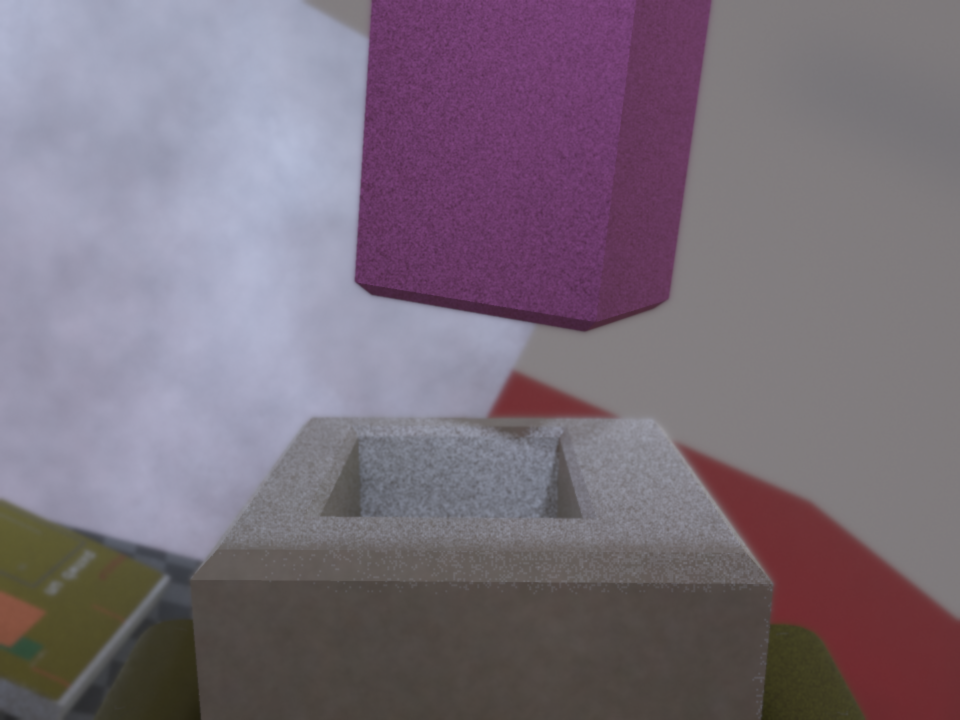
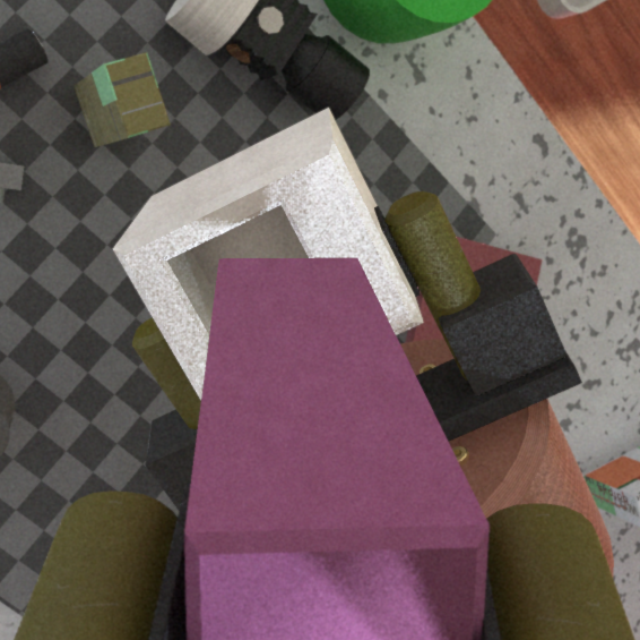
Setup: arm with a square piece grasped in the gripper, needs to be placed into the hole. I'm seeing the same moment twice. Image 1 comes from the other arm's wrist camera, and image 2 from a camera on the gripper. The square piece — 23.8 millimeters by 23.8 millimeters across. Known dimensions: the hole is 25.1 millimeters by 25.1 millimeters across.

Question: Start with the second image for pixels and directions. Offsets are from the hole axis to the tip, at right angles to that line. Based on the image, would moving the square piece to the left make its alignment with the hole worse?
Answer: No

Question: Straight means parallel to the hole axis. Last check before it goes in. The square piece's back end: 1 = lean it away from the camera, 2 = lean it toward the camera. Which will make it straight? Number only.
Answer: 1

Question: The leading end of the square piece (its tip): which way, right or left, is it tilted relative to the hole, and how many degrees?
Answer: Left, 4°

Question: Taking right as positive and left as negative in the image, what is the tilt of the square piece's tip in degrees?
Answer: -4°

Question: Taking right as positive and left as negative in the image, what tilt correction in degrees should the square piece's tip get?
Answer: 4°

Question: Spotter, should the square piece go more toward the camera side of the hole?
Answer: No

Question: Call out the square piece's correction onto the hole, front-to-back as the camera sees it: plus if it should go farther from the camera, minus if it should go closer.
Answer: +1 mm

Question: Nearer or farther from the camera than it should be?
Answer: nearer

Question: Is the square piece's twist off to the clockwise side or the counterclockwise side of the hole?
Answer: clockwise

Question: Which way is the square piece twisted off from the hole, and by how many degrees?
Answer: Clockwise, 27°
